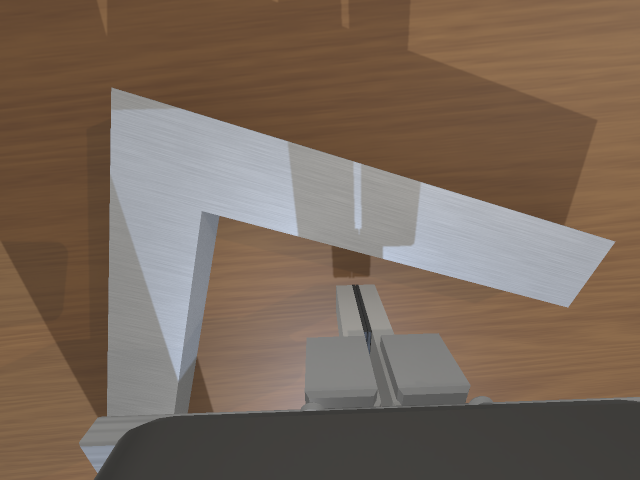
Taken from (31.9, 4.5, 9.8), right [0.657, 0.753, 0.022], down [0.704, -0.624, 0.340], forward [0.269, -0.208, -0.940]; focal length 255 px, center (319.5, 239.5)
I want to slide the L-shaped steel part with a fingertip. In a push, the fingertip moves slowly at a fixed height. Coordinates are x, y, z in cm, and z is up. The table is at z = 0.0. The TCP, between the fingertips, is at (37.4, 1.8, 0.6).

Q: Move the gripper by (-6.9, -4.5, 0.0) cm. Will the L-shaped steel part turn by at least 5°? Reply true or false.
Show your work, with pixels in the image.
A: The push goes from (354, 296) to (149, 247).
In the image, it goes mostly left.
The center of mass is at (264, 278). Projected to the push's height, it's at (266, 273).
The push's line passes through the center of mass.
Pushing left, through the center of mass, slides it with almost no turn.
Answer: false

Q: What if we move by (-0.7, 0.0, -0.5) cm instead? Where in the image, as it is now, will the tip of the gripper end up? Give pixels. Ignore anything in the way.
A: (342, 279)

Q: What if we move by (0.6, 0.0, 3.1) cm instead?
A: (382, 365)

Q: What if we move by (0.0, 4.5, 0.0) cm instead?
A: (445, 229)

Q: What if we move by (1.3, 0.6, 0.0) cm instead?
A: (384, 307)
